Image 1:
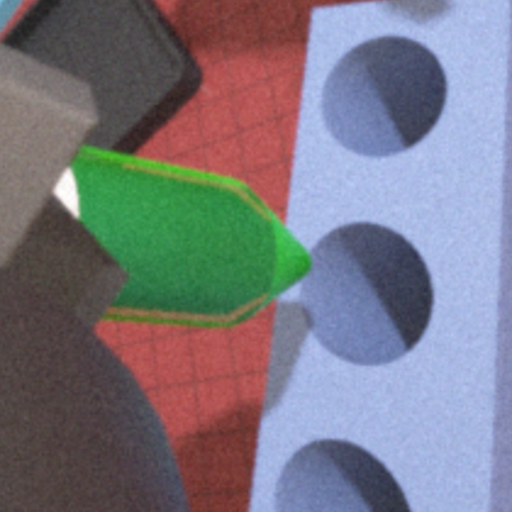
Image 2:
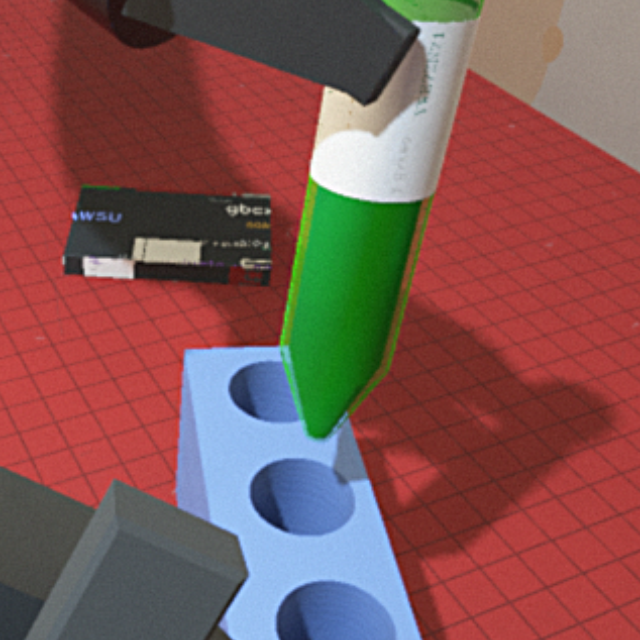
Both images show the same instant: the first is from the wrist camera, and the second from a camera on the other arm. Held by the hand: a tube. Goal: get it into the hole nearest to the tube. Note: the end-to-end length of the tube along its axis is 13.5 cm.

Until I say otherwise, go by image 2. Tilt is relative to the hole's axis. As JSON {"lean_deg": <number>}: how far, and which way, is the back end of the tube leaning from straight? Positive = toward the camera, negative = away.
{"lean_deg": -9}

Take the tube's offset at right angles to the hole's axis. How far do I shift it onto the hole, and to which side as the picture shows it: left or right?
1 mm to the left

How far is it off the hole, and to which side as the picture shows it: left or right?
1 mm to the right
